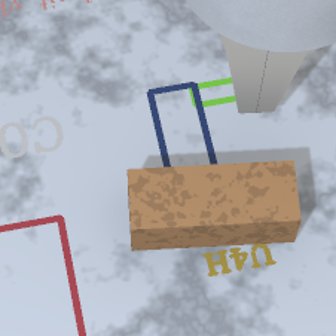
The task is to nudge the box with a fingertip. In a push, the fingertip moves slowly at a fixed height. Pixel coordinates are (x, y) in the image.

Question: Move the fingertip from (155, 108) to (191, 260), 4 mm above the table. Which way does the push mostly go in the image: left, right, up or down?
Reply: down

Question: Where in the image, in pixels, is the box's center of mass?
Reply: (211, 206)

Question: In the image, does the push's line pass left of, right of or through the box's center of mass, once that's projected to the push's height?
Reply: Left of it

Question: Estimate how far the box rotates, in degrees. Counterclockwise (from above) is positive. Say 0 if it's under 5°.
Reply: 40
